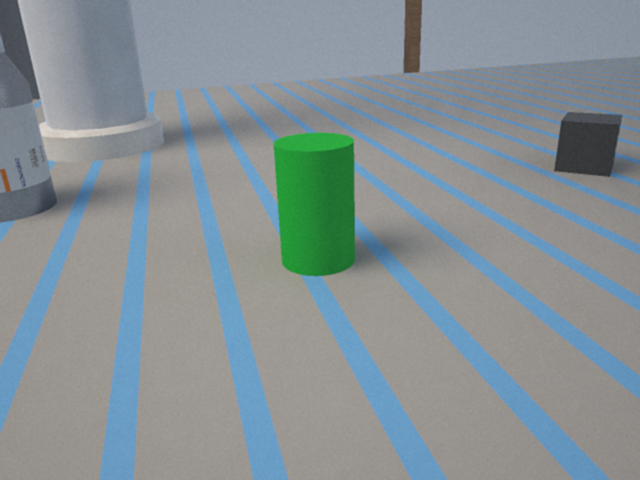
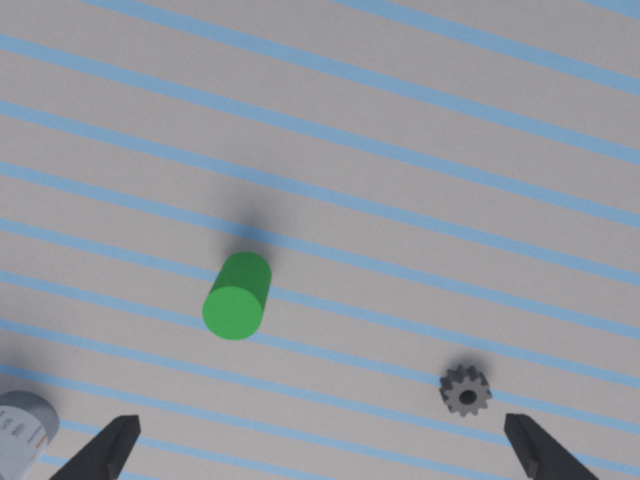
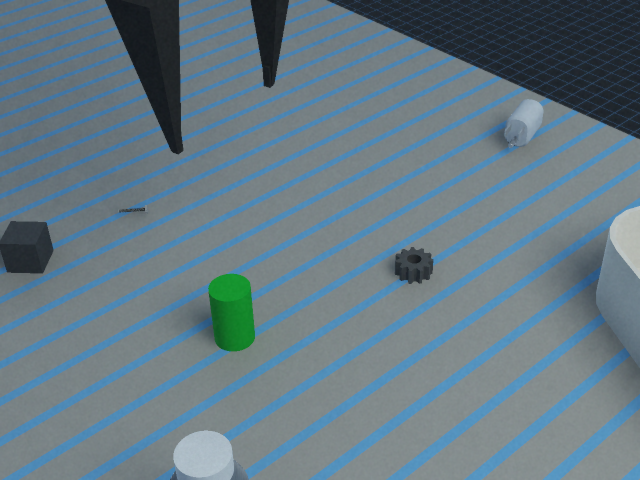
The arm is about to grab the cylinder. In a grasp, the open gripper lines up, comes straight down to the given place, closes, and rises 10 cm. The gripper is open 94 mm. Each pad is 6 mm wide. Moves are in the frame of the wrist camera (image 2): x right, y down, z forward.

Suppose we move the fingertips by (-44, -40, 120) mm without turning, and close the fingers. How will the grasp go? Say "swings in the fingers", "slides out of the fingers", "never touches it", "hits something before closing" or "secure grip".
never touches it
